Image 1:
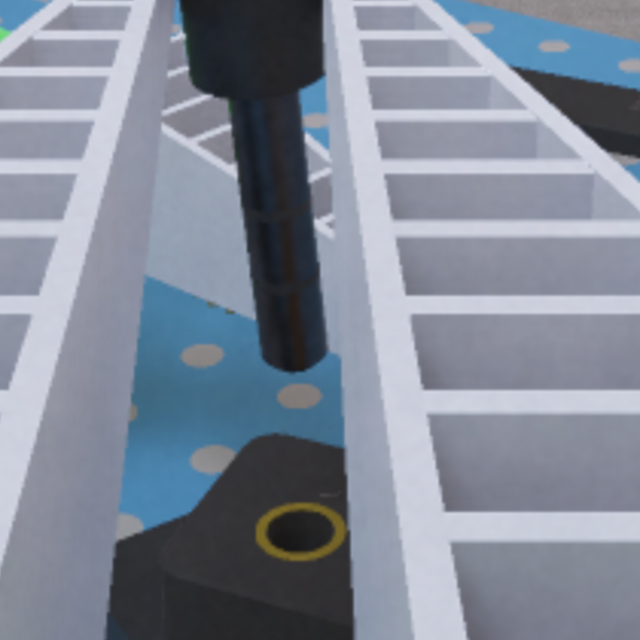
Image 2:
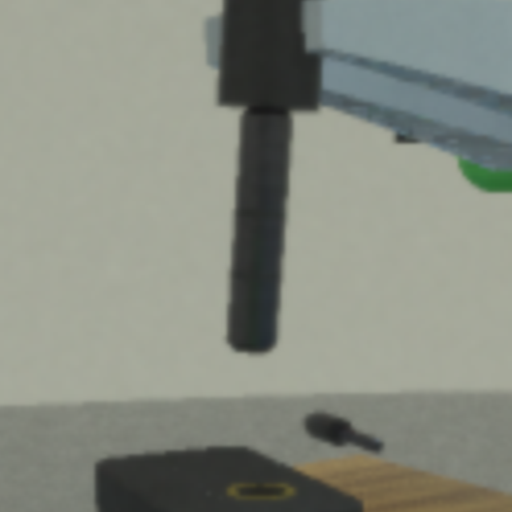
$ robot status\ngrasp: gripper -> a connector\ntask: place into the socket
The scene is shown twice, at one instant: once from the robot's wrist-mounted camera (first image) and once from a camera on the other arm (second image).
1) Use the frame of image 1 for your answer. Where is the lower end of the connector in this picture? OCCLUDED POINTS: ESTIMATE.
(295, 358)
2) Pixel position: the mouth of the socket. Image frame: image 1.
(300, 531)
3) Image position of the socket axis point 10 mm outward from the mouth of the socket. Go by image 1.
(295, 442)
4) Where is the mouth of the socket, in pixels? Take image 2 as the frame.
(261, 490)
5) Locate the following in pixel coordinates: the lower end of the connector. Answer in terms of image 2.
(250, 350)
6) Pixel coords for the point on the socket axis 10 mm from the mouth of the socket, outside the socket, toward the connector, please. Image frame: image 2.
(261, 413)
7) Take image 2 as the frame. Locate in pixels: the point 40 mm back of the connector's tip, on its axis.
(273, 27)
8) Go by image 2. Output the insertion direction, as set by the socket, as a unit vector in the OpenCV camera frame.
[0.00, 0.95, 0.30]
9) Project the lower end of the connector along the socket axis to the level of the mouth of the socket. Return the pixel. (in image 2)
(251, 492)
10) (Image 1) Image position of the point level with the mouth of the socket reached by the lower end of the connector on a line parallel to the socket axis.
(303, 521)
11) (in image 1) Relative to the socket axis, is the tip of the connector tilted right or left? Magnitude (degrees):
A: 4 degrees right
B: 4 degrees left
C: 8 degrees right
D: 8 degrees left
A
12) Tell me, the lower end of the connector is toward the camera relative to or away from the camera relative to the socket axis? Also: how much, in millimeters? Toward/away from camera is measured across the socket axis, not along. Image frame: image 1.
away, 1.6 mm
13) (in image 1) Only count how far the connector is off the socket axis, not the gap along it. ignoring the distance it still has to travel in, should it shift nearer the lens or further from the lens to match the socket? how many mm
nearer the lens, 1.6 mm
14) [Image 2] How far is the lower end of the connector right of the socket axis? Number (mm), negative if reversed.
-1.3
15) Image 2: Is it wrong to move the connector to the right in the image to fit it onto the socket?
No
